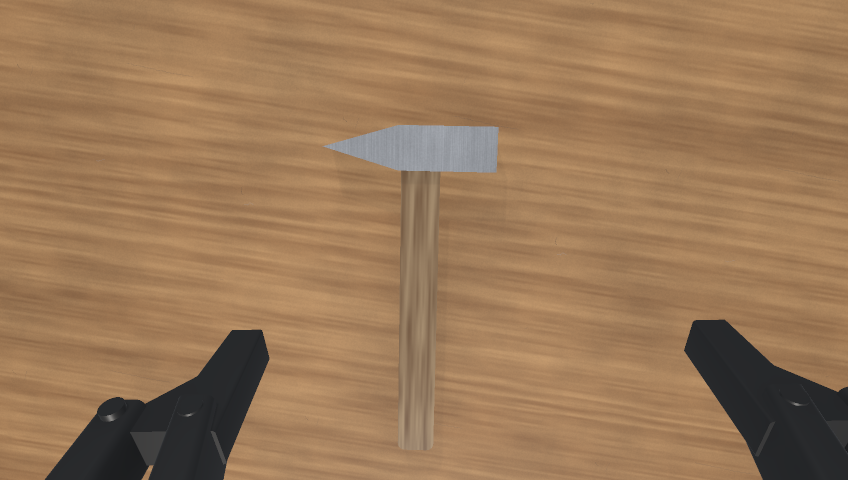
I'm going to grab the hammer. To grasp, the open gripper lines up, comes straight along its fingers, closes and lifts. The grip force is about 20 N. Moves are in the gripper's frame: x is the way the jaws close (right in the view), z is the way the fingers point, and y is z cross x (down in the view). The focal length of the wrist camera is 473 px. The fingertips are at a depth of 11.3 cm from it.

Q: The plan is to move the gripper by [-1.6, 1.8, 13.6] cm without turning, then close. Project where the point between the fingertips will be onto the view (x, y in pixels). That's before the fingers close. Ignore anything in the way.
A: [419, 188]

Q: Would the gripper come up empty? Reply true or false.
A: false

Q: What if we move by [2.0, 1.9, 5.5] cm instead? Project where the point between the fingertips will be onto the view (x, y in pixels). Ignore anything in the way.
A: [516, 275]

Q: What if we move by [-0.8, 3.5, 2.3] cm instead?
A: [442, 376]

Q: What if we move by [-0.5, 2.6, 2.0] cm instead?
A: [449, 361]

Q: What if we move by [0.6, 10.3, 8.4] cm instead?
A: [469, 384]

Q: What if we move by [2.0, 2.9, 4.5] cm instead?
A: [518, 316]

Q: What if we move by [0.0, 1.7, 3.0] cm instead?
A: [464, 316]

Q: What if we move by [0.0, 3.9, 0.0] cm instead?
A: [472, 446]

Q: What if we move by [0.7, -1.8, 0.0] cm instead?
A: [505, 278]
